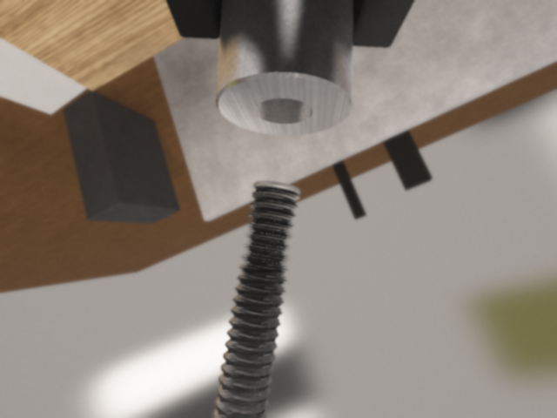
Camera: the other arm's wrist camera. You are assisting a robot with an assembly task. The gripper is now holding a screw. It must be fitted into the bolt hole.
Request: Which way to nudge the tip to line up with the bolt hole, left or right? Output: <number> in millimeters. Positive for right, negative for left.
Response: 1
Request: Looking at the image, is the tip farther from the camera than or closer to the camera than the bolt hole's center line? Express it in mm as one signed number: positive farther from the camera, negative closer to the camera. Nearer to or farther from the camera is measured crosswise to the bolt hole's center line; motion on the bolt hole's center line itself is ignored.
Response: 1
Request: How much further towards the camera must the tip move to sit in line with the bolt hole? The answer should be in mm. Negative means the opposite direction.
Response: 1
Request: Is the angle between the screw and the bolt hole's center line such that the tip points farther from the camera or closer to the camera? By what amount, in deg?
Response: farther, 1 deg
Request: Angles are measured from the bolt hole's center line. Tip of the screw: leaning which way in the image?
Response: Right
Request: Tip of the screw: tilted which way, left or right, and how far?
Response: 7° to the right
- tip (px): (277, 186)
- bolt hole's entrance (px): (283, 112)
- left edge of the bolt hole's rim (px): (254, 111)
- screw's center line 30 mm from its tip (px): (244, 382)
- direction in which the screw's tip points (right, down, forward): [0.16, -0.98, 0.13]
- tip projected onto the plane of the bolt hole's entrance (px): (280, 115)
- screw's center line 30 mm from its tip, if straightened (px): (269, 383)
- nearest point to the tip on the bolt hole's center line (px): (280, 185)
